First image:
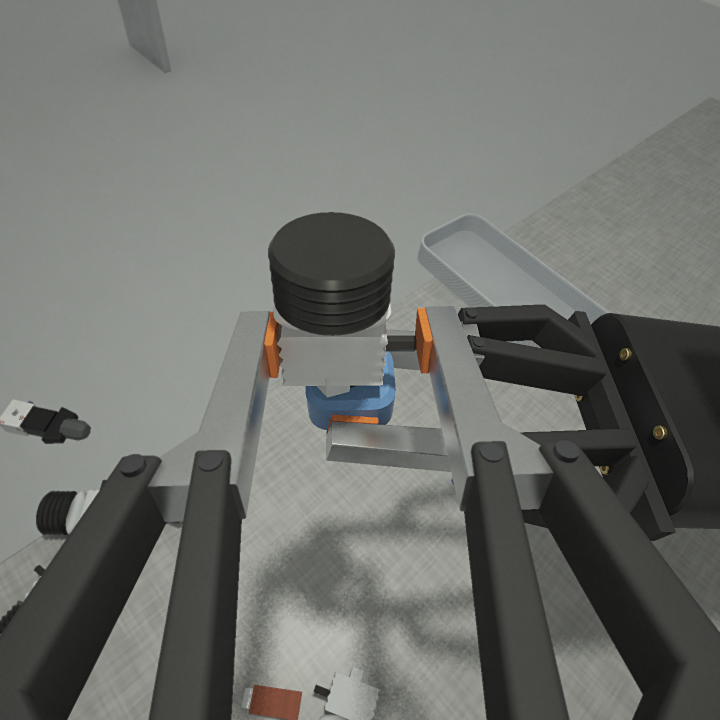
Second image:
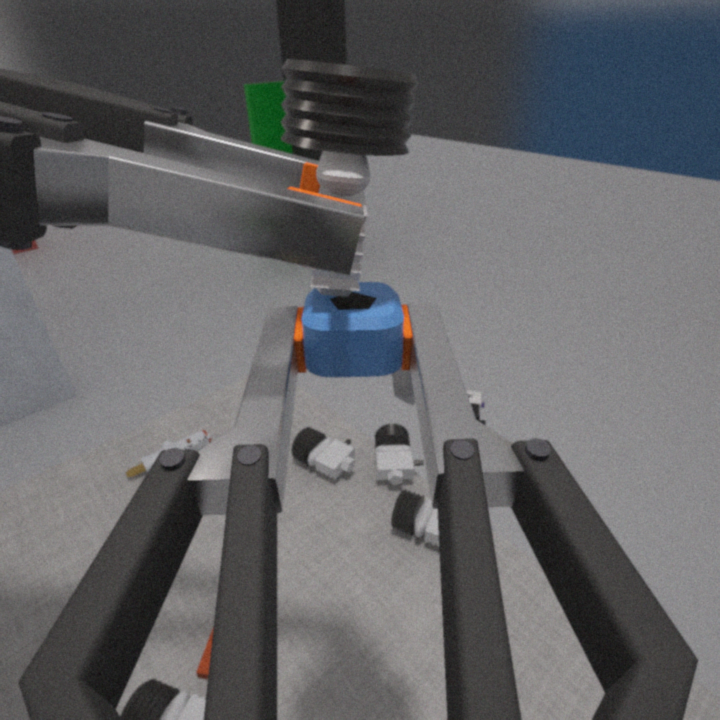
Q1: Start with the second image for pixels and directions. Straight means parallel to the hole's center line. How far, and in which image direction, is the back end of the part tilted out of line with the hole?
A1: 6° to the right

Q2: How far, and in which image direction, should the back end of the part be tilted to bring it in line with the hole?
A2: 6° to the left

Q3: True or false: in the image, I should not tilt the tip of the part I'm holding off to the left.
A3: True

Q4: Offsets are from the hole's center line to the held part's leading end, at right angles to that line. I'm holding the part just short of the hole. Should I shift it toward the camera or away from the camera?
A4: I should shift it toward the camera.

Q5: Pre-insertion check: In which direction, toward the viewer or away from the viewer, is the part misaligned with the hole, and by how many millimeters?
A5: Away from the viewer, 7.9 mm

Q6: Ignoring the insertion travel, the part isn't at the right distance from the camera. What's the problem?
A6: It's too far from the camera.

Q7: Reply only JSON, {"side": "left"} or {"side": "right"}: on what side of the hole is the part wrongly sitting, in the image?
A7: {"side": "left"}

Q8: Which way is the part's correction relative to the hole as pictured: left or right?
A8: Right

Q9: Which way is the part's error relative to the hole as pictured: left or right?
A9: Left
